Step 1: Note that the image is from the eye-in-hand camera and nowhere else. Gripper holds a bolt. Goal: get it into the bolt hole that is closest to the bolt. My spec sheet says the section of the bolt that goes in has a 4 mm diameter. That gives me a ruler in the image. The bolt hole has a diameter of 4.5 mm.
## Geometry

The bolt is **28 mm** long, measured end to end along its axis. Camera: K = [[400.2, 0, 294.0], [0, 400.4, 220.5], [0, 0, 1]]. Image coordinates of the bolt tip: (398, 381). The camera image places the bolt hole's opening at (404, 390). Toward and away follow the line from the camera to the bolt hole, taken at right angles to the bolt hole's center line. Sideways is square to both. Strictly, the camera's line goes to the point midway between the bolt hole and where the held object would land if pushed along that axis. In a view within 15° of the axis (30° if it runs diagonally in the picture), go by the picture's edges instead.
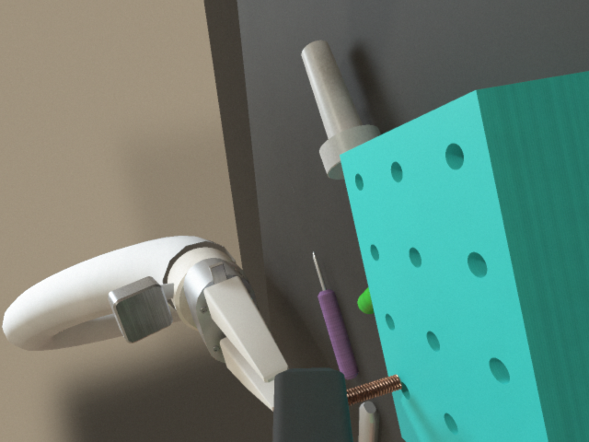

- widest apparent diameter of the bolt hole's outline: 19 px
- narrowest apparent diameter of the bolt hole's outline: 7 px
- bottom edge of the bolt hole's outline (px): (408, 399)
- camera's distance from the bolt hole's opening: 11.7 cm
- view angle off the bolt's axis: 68 deg
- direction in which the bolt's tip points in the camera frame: [0.95, -0.19, 0.24]
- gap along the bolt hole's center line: 0 mm
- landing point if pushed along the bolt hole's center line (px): (399, 381)

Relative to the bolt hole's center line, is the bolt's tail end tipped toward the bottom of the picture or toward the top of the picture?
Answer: up

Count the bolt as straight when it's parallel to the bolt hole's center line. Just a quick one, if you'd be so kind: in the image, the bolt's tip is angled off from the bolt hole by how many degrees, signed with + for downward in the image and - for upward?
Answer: +3°
